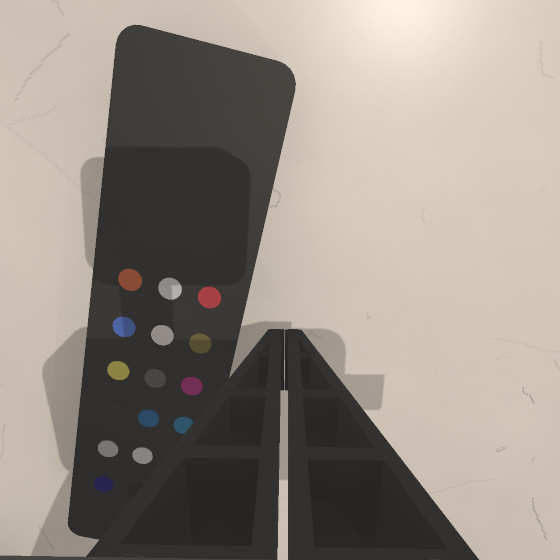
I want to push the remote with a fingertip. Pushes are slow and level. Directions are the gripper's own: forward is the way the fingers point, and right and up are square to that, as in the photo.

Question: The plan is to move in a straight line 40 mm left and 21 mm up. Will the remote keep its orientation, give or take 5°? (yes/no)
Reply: no
